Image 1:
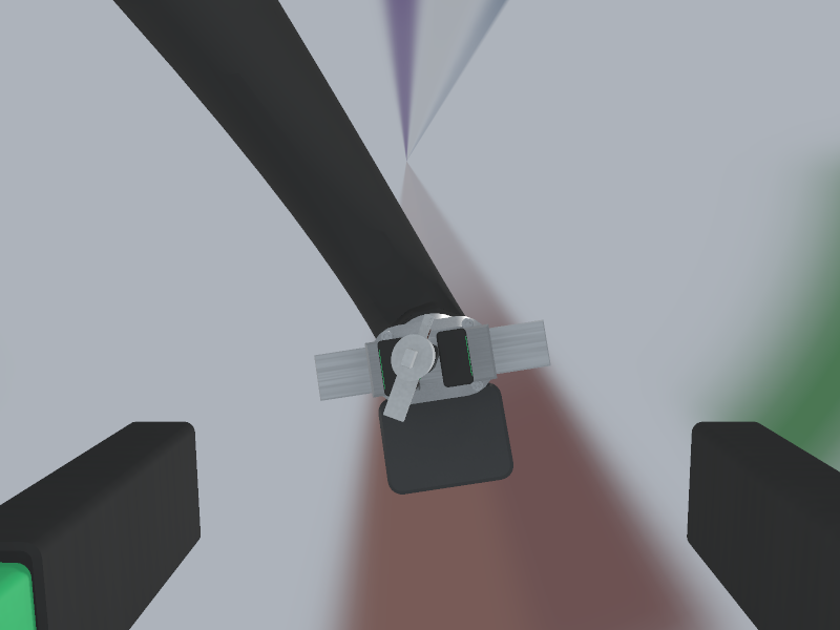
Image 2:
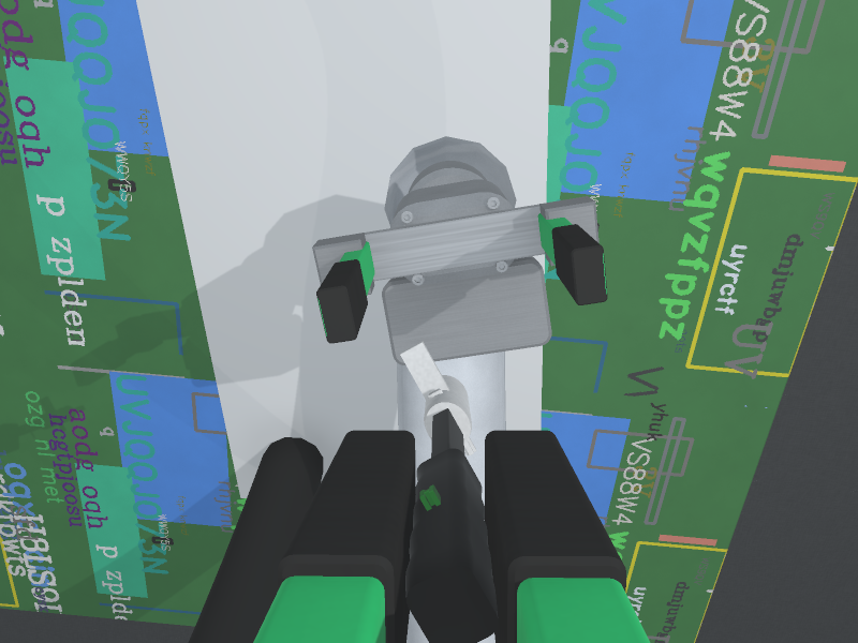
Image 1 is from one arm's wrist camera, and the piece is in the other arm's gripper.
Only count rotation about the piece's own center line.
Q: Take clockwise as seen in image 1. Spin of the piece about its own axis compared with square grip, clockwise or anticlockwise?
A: clockwise

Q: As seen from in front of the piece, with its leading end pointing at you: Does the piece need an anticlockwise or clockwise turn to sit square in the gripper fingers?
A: anticlockwise

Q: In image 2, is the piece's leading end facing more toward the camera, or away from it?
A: away
